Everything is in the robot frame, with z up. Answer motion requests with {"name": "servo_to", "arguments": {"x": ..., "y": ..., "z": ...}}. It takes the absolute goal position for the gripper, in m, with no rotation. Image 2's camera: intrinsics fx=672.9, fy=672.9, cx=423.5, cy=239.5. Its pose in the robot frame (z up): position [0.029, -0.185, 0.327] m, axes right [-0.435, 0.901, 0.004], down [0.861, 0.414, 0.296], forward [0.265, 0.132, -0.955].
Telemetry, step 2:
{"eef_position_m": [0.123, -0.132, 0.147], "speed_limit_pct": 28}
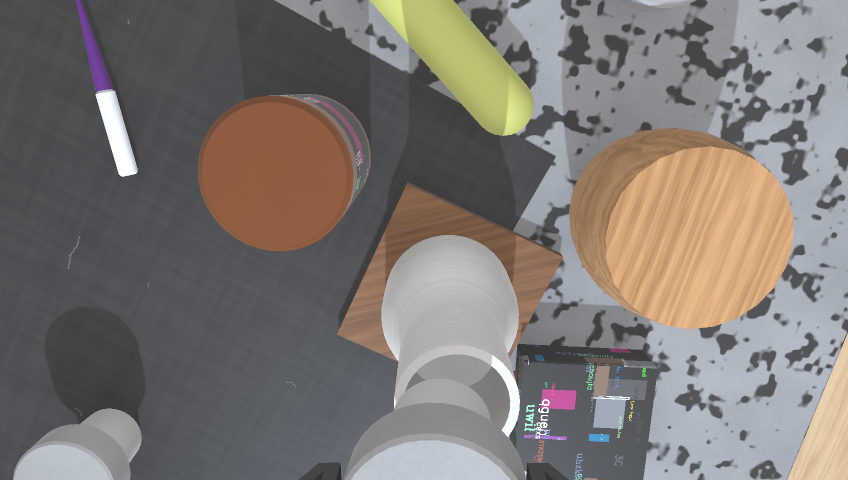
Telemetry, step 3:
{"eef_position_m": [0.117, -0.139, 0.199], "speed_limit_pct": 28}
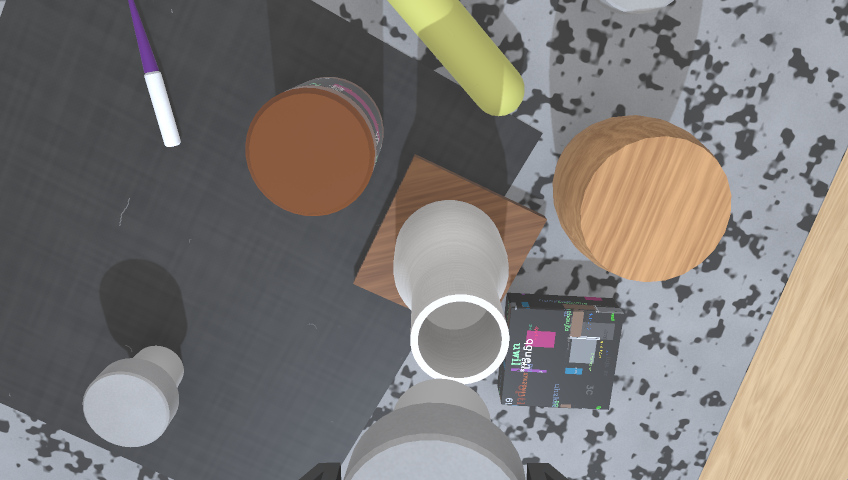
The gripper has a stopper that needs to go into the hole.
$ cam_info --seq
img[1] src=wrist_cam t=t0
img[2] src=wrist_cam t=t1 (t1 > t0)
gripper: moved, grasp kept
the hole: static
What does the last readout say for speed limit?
28%

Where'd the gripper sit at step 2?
[0.123, -0.132, 0.147]
